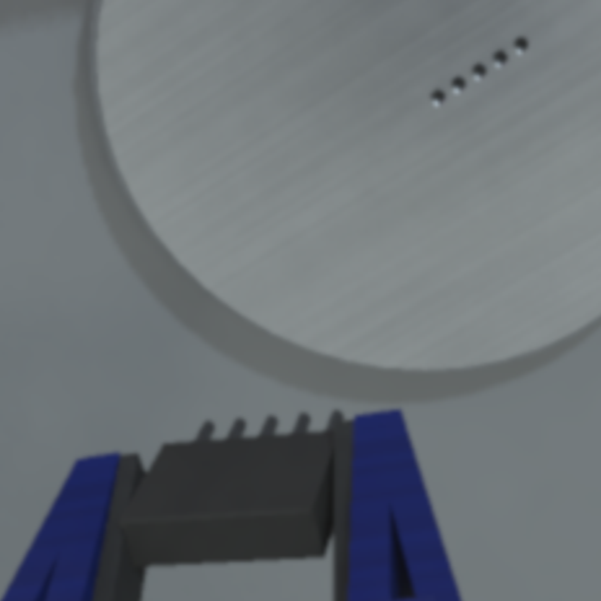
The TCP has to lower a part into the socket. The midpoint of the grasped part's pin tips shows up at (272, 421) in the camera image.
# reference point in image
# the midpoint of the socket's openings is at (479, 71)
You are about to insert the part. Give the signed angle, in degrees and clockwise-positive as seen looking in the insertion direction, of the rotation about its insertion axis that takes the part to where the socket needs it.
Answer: -22°
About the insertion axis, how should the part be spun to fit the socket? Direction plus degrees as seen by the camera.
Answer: CCW 22°
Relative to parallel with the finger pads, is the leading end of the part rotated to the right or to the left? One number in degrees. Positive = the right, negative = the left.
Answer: 7
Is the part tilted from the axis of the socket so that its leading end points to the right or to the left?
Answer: Right
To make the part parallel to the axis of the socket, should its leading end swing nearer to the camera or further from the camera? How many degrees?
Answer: Nearer, 3°
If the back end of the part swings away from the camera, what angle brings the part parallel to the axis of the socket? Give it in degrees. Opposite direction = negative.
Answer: 3
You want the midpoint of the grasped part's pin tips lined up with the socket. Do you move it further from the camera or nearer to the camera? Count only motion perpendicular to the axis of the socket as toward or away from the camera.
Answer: Nearer
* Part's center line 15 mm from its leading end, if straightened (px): (249, 524)
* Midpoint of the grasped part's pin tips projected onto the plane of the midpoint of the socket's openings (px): (328, 173)
